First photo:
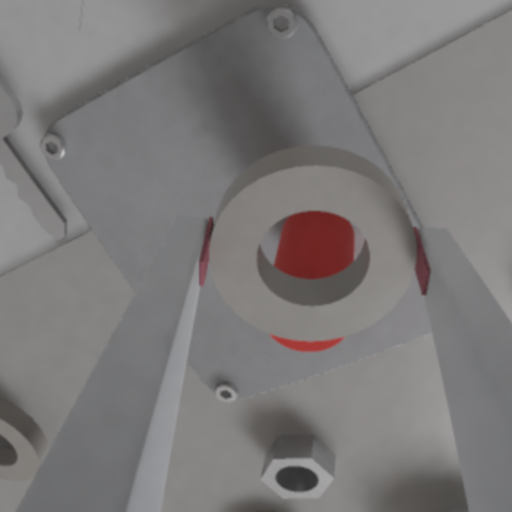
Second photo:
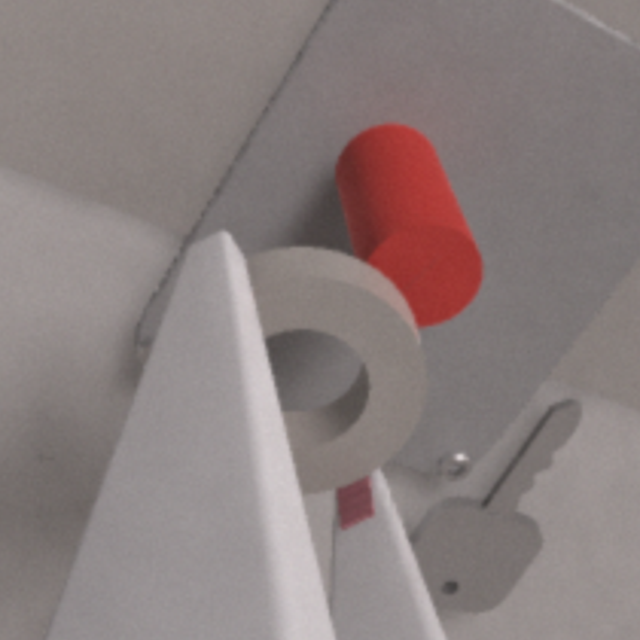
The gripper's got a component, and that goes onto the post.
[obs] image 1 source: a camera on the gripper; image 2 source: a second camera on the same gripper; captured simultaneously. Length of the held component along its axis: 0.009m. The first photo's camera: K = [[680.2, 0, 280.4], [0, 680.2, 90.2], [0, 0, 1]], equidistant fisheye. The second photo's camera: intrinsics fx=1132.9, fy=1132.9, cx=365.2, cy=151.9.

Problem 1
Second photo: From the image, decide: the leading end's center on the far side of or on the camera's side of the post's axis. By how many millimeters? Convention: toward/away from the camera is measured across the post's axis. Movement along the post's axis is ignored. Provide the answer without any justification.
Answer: Far side, 6 mm
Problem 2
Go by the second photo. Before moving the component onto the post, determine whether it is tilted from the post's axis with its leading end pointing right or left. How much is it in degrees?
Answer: Right, 2 degrees
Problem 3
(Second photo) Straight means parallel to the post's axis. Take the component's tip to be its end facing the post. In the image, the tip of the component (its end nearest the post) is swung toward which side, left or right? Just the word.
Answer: right
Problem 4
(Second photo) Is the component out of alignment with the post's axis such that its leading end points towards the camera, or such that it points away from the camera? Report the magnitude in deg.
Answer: Away, 6 degrees
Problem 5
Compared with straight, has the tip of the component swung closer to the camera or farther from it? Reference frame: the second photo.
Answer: farther
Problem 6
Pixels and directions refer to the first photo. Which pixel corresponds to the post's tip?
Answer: (306, 318)
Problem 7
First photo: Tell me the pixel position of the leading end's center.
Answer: (312, 235)
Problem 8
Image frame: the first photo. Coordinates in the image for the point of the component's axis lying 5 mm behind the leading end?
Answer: (312, 249)
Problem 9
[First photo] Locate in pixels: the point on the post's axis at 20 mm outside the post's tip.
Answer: (296, 384)
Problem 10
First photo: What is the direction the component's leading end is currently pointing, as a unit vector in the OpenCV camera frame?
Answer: [0.02, -0.30, 0.95]
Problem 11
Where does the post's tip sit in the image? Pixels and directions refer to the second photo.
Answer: (423, 277)
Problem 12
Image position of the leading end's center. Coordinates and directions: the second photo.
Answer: (297, 355)
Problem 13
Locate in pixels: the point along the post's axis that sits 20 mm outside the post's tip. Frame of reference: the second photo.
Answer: (452, 362)
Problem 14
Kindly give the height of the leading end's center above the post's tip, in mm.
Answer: 3 mm
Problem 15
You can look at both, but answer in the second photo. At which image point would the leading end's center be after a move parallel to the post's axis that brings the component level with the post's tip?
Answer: (295, 342)
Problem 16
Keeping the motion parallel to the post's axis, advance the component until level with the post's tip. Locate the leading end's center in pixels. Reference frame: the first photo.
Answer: (313, 226)
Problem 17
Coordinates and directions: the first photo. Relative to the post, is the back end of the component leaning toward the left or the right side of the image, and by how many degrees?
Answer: Toward the right side, 6 degrees
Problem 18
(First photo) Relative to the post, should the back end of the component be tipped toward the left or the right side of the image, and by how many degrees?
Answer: Toward the left side, 6 degrees
